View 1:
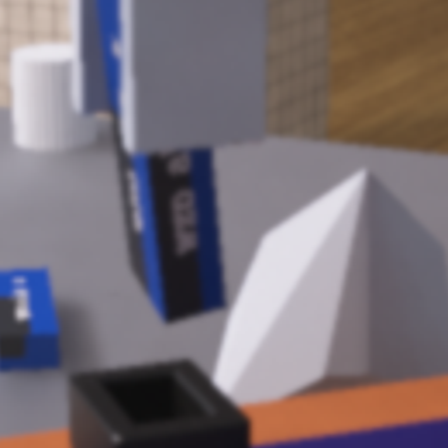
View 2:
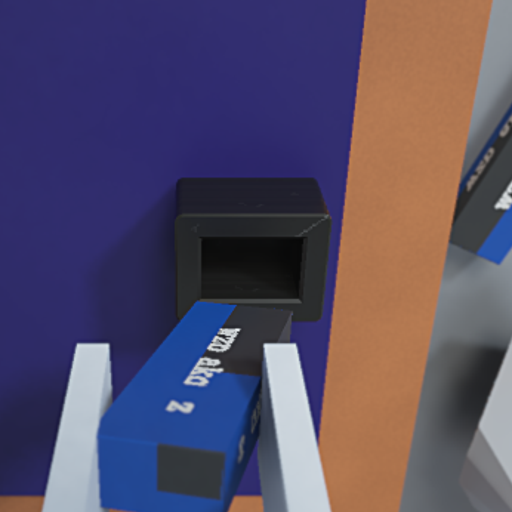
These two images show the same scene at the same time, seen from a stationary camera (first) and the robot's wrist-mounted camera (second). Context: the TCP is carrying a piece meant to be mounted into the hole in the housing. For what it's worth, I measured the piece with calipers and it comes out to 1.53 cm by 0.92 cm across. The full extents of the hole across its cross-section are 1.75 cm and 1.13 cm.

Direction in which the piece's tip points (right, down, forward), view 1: [0.15, 0.81, 0.57]
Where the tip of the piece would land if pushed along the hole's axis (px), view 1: (179, 399)
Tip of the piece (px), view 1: (177, 288)
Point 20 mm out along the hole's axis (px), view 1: (152, 266)
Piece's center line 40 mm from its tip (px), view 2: (178, 441)
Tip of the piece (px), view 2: (242, 332)
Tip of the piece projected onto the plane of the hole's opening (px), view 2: (237, 286)
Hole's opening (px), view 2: (251, 270)
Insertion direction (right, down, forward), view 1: [0.05, 0.95, 0.32]
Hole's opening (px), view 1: (155, 396)
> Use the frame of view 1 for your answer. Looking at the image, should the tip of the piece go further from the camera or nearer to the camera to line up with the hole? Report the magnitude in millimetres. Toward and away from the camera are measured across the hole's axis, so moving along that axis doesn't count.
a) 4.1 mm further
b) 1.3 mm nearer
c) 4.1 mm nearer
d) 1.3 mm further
d
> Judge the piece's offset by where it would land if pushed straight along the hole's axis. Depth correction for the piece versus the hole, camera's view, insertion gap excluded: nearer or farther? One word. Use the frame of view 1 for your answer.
farther
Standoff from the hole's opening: 17.0 mm
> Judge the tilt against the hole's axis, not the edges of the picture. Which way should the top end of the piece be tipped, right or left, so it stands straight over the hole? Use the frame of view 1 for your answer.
It should be tipped right.
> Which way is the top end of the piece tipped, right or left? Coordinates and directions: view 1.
It's tipped left.
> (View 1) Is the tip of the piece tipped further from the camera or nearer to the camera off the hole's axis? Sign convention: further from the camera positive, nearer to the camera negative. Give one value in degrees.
17
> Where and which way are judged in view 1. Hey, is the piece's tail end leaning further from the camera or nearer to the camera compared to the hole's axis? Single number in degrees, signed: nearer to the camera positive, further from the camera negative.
17
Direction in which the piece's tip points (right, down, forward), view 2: [0.25, -0.41, 0.88]
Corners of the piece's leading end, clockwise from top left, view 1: (130, 269), (189, 253), (227, 308), (165, 326)
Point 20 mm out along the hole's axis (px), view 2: (259, 325)
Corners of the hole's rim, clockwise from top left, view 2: (201, 240), (303, 240), (298, 300), (201, 300)
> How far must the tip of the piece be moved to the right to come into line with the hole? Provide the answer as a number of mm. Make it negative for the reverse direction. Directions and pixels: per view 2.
2.7
